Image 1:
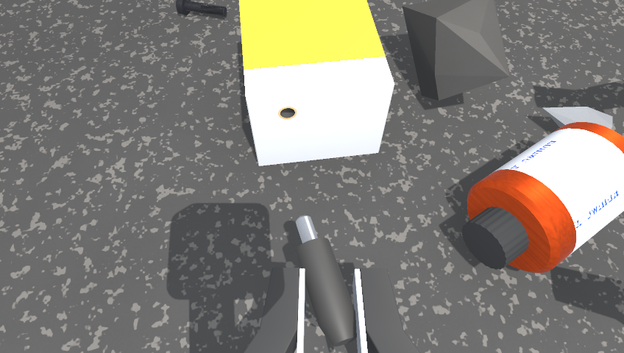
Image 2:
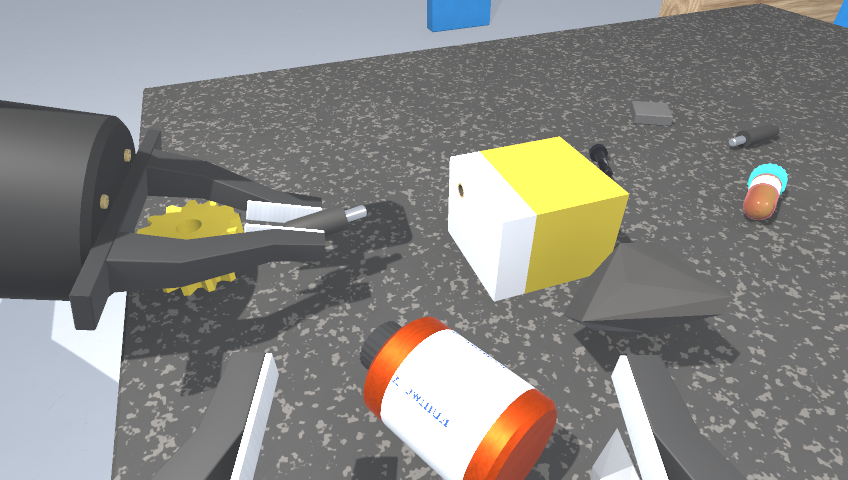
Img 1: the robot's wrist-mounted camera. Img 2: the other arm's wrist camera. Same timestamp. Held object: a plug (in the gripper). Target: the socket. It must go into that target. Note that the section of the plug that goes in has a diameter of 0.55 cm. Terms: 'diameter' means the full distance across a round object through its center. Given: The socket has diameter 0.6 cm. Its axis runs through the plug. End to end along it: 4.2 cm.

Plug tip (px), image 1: x=302, y=218
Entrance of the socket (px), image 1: x=287, y=113
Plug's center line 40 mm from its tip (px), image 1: x=342, y=334
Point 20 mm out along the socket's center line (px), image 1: x=293, y=152
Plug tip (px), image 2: x=365, y=210
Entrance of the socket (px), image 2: x=460, y=190
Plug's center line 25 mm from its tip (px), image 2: x=314, y=226
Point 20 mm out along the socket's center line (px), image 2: x=422, y=198
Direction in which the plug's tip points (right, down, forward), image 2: [0.87, -0.32, 0.38]
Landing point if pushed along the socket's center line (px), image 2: x=461, y=190
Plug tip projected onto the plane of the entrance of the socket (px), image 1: x=288, y=113

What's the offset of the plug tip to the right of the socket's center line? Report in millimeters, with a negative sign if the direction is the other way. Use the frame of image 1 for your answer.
0.2

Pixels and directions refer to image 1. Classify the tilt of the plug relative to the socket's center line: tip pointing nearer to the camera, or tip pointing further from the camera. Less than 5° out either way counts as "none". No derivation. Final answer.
none

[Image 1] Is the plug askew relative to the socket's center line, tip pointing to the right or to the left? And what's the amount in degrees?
Left, 10°
